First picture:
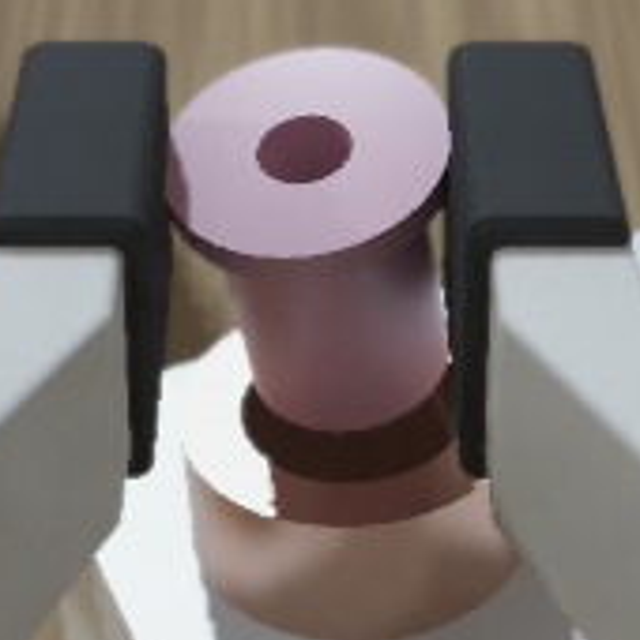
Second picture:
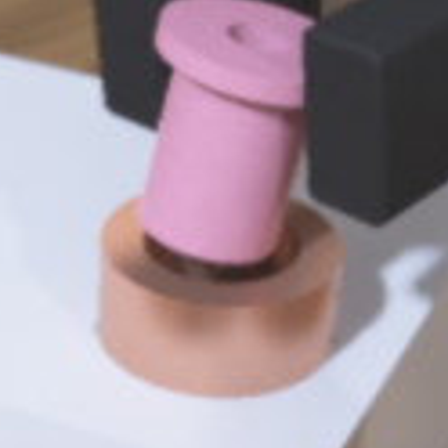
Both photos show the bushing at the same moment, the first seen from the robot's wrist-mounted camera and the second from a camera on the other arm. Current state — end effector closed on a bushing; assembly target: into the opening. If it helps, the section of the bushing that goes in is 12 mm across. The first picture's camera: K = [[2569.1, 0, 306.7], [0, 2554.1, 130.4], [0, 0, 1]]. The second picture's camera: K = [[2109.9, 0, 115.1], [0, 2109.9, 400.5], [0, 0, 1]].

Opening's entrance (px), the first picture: [353, 406]
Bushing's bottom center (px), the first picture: [349, 352]
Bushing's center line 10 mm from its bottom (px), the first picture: [324, 239]
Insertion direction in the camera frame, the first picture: [0.06, 0.82, 0.56]
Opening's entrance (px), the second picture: [221, 241]
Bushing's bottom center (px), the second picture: [206, 226]
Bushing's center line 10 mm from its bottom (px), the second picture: [236, 120]
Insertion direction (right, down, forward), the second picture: [-0.04, 0.82, 0.58]
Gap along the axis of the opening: 2 mm
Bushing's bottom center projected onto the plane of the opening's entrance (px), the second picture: [204, 250]
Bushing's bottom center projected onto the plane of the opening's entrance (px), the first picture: [351, 382]
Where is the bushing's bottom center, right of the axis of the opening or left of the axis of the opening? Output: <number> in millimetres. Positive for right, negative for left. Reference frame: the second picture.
-1
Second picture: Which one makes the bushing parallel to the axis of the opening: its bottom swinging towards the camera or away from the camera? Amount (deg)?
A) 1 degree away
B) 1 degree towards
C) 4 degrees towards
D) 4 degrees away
D
